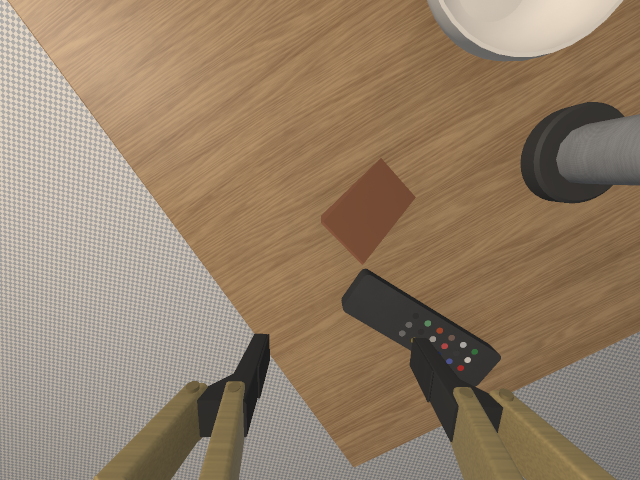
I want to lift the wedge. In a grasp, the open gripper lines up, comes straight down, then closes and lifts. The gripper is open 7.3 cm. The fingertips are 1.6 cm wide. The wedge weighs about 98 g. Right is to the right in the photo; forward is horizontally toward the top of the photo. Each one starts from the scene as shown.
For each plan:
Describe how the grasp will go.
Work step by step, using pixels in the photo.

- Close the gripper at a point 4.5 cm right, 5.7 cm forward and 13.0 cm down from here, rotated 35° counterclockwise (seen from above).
Open fingertips: (345, 230) and (413, 188)
Their height above the table: 2.5 cm
Way in: a finger hits the wedge at (346, 245).
Answer: A finger hits the wedge on the way in.

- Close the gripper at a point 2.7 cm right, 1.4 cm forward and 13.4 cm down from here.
Open fingertips: (320, 252) and (394, 254)
Their height above the table: 2.1 cm
Way in: clear.
The fingers overlap it by 2.5 cm from their tips.
They meet a corner or a slope.
That's too steep for friction to hold.
Answer: It slips out as the fingers close.
